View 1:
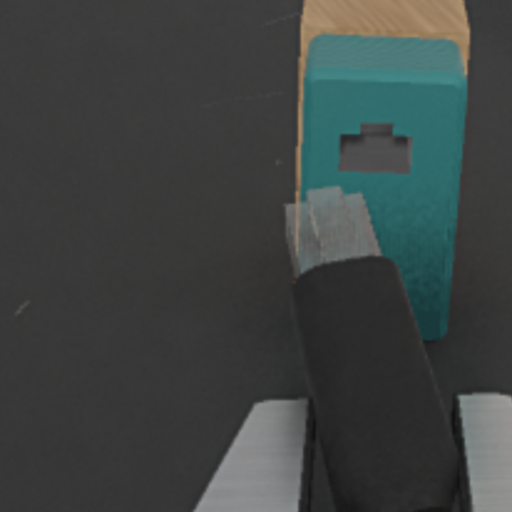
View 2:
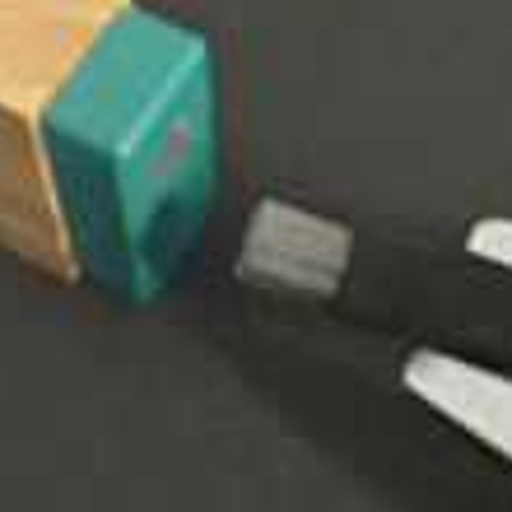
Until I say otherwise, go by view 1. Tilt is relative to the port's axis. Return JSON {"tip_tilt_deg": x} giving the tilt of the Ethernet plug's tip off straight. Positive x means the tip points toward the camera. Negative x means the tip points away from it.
{"tip_tilt_deg": 16.8}
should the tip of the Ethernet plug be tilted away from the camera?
yes
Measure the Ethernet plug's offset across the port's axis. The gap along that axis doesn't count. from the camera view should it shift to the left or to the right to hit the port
to the right
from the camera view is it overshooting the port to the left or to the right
to the left
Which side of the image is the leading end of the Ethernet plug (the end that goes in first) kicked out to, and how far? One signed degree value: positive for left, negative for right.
13.7°
